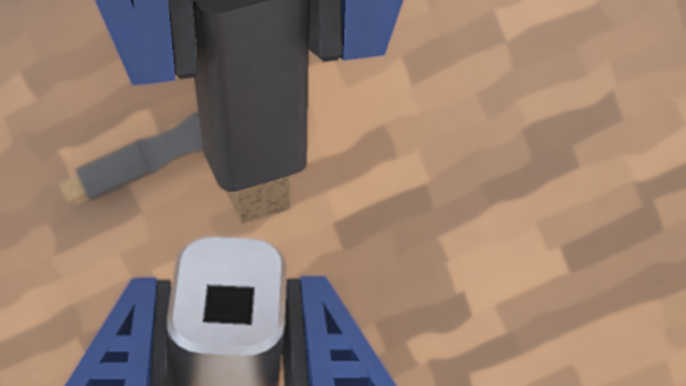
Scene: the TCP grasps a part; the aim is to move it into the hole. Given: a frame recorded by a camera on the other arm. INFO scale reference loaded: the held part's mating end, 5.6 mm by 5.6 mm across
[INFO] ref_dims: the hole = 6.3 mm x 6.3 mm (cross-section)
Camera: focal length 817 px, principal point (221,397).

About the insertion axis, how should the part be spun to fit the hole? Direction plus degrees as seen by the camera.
CW 23°
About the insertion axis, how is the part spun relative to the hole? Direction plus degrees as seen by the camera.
CCW 23°
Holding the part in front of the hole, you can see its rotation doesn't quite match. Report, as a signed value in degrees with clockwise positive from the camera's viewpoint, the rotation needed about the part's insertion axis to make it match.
+23 degrees
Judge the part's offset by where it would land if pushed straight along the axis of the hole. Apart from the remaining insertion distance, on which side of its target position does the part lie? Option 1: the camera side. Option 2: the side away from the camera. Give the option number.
1
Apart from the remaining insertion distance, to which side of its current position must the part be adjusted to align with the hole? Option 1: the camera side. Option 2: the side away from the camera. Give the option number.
2
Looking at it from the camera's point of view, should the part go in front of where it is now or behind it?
behind
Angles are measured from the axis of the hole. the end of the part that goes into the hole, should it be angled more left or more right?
left
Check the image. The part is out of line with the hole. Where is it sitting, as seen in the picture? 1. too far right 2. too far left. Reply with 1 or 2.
1
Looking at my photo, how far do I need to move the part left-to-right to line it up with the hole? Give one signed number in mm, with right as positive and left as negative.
-3 mm
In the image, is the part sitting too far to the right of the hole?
Yes
